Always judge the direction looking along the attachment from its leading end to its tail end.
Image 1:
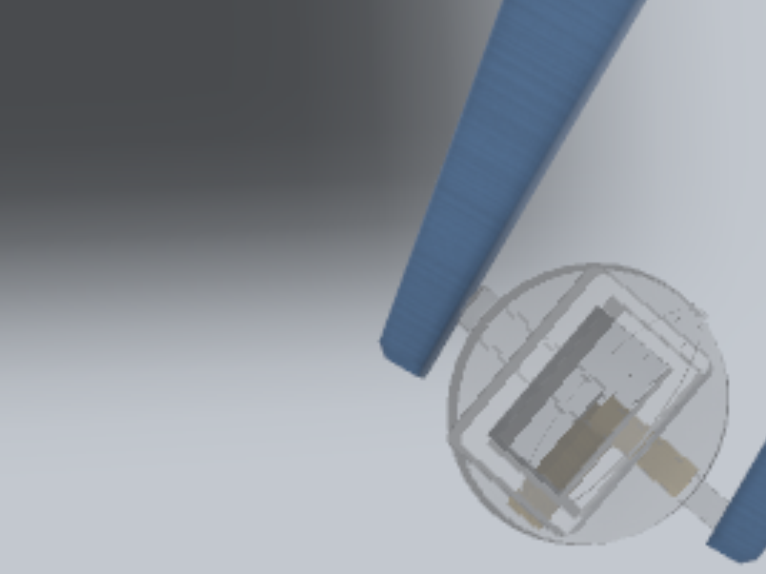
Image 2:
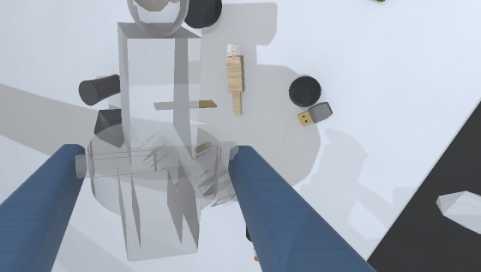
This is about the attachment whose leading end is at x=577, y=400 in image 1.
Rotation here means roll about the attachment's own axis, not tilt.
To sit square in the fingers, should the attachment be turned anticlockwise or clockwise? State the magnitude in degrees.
10 degrees anticlockwise
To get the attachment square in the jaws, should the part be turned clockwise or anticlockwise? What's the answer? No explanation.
Anticlockwise
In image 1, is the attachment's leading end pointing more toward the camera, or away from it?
Toward
